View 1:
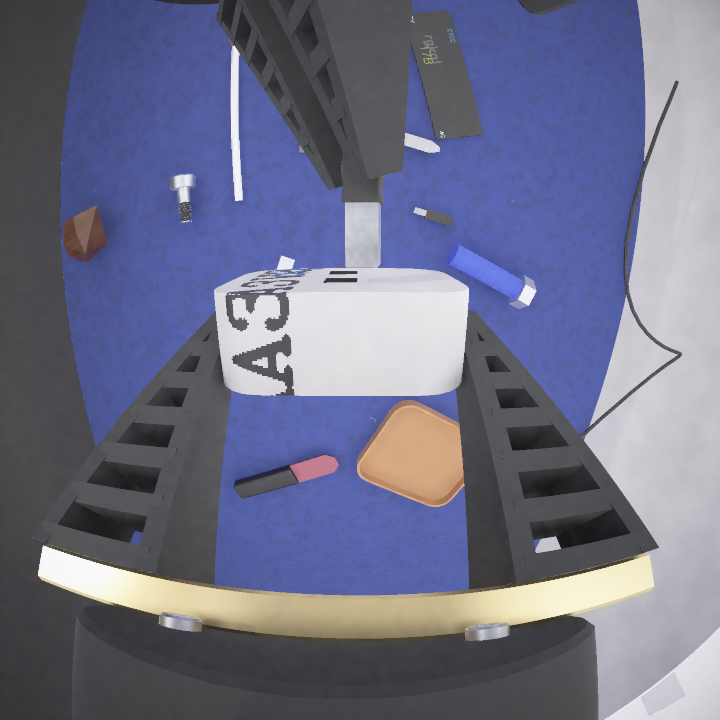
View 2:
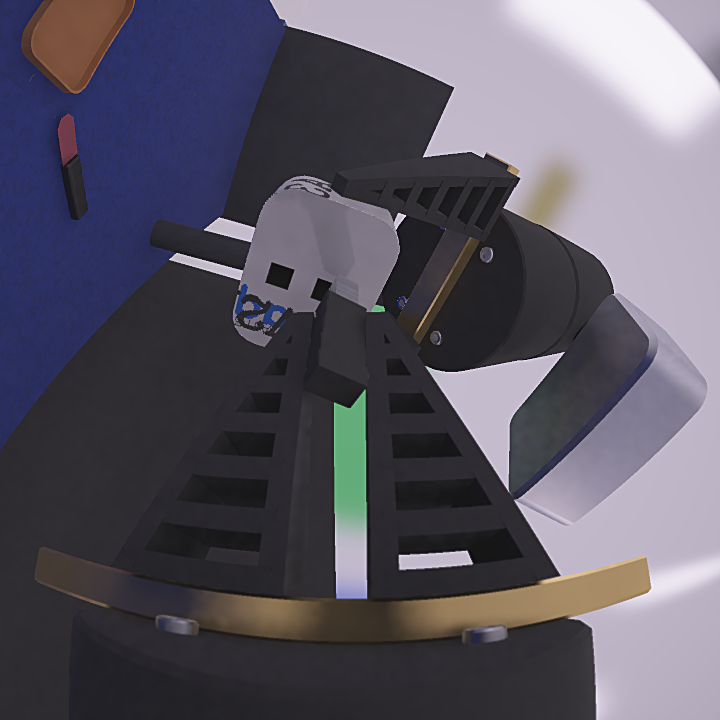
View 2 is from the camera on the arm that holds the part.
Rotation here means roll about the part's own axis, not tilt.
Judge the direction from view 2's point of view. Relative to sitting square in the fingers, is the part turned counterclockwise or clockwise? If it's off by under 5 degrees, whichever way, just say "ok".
Clockwise
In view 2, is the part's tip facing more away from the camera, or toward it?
Away
